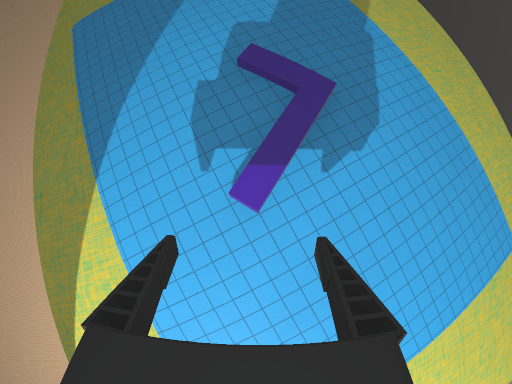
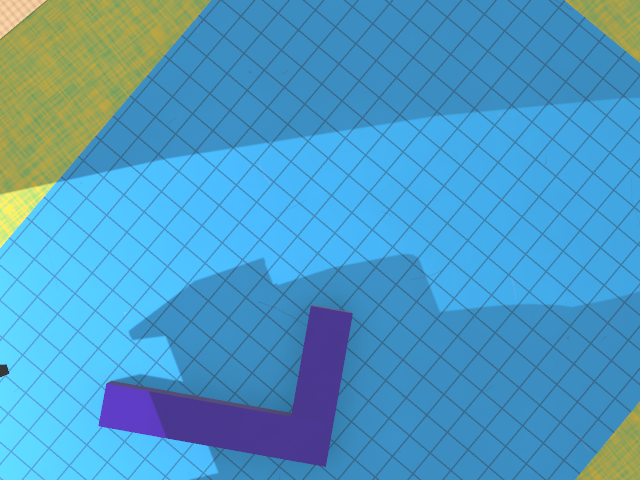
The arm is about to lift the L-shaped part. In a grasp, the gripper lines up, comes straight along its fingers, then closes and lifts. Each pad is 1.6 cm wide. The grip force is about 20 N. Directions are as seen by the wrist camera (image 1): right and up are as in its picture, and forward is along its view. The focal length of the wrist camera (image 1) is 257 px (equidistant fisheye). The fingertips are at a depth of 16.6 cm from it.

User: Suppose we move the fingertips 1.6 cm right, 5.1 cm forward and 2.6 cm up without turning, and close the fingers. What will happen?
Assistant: It slips out of the fingers as they lift.

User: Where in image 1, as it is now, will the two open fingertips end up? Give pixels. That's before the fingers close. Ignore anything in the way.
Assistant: (211, 203) and (319, 203)

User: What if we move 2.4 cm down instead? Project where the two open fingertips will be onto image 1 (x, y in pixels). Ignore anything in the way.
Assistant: (179, 277) and (313, 279)

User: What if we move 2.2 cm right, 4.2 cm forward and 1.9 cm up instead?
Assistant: (218, 212) and (330, 213)
